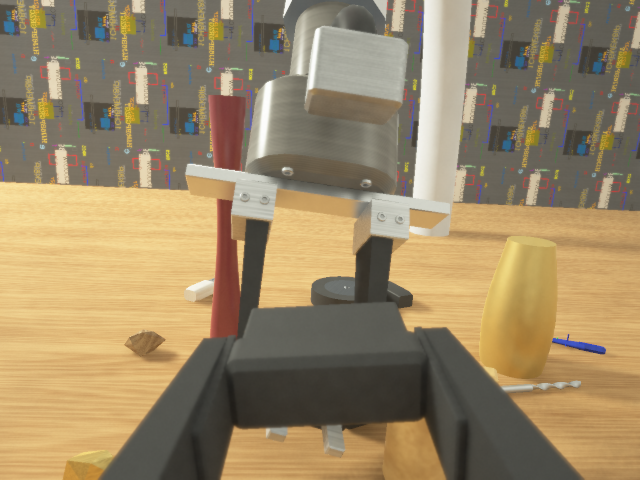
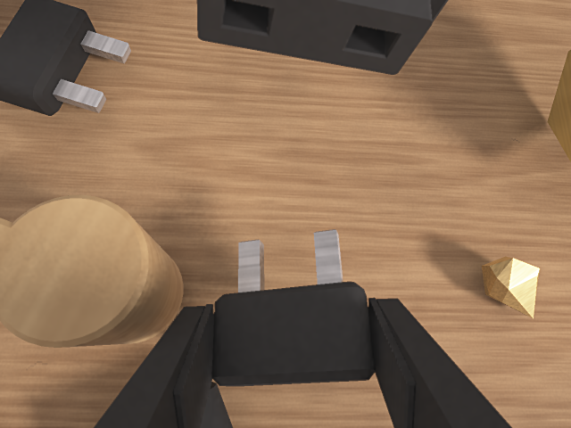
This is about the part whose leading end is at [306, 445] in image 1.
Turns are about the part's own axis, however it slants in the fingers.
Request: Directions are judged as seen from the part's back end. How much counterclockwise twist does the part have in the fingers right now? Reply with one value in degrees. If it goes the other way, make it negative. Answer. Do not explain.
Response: 14

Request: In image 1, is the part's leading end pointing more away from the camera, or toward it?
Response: Toward

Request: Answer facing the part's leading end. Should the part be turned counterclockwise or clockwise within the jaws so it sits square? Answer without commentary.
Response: Counterclockwise

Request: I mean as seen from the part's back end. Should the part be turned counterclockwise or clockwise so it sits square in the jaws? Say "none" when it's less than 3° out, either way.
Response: Clockwise

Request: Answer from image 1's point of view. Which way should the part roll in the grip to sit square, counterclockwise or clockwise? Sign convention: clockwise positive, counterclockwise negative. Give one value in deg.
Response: -14
